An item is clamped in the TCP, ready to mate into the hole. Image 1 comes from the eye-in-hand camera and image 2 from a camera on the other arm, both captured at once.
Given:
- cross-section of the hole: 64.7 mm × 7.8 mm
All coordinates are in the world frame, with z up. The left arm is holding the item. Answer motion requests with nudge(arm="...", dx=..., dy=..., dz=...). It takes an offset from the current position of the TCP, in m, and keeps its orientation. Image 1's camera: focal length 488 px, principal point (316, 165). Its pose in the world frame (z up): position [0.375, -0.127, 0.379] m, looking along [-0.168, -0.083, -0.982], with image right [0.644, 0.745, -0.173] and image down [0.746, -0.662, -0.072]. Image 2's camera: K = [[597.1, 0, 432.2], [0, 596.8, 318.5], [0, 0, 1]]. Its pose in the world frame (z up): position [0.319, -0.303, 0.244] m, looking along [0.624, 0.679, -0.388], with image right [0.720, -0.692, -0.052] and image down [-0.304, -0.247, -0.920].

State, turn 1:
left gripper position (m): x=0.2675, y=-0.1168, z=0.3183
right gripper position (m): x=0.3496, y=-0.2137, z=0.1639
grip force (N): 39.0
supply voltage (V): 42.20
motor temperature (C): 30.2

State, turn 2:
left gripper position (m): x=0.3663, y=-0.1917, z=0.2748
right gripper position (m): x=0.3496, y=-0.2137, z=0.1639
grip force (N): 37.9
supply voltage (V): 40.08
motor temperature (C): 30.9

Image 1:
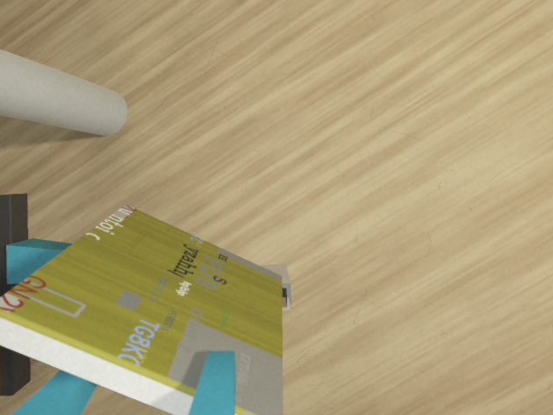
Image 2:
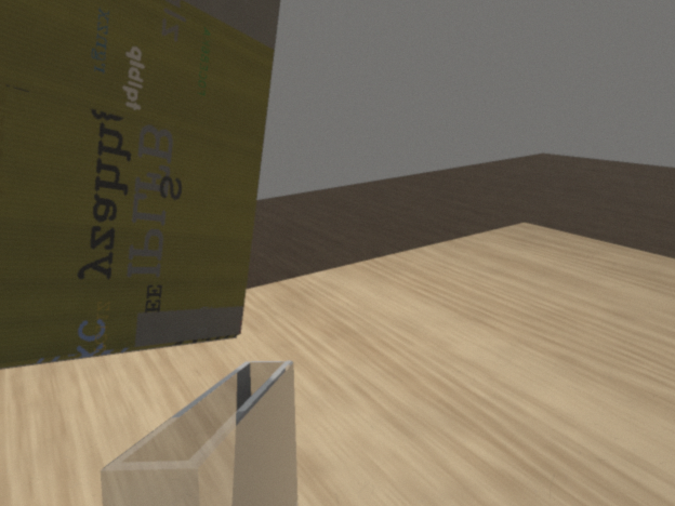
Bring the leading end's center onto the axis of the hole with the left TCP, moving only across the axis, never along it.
nudge(arm="left", dx=0.0169, dy=-0.0145, dz=-0.0014)
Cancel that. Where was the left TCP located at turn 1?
x=0.2675, y=-0.1168, z=0.3183
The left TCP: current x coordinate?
0.3663
